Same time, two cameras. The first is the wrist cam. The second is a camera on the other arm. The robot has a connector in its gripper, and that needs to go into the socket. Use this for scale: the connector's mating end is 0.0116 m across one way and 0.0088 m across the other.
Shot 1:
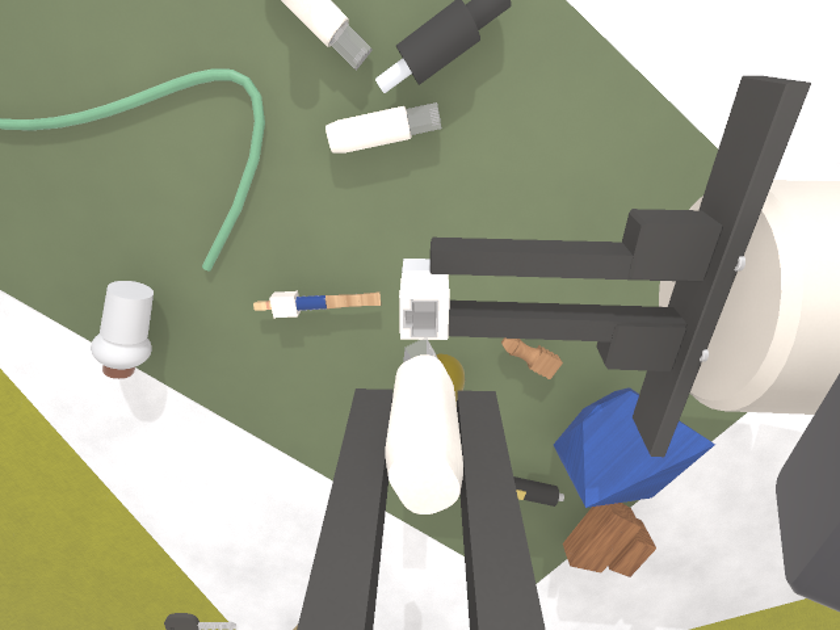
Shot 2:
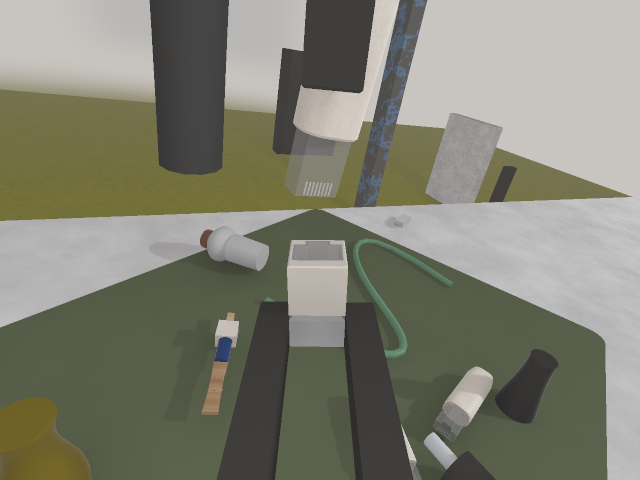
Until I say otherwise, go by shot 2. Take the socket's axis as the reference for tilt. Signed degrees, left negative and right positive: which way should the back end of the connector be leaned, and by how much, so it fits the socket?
-14°
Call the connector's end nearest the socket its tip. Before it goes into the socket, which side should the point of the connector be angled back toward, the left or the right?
It should be angled back toward the right.
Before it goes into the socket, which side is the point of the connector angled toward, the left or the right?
It's angled toward the left.
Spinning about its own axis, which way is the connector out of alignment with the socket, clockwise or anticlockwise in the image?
It's out anticlockwise.
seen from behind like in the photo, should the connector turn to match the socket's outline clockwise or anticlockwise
clockwise
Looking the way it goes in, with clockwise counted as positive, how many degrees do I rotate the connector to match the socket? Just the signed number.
+28
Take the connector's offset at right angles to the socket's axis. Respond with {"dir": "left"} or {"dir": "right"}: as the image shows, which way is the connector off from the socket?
{"dir": "left"}
